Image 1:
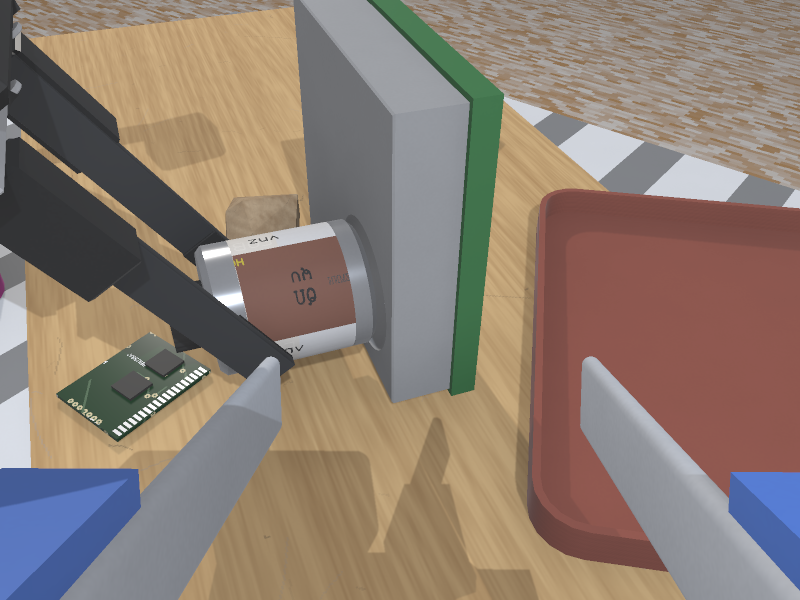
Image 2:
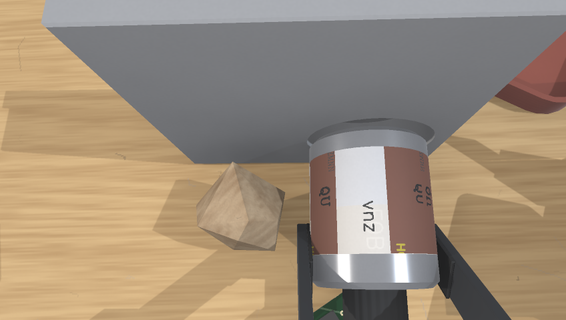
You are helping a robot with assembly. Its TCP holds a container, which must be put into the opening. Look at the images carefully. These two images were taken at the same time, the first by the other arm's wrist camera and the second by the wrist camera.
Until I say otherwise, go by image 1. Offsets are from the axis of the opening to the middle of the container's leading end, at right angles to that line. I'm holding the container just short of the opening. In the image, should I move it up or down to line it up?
down
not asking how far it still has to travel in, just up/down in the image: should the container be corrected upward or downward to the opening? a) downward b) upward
a
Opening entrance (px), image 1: (363, 282)
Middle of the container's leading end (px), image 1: (358, 279)
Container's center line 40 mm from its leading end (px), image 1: (241, 304)
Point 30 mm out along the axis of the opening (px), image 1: (276, 301)
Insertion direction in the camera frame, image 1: [0.94, -0.21, 0.27]
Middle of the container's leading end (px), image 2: (366, 144)
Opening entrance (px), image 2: (369, 141)
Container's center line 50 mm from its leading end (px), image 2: (373, 283)
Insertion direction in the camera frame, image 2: [0.00, -0.97, 0.26]
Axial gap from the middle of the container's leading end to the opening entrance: 1 mm
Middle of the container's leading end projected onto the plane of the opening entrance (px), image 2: (365, 140)
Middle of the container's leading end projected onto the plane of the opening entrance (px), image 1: (362, 279)
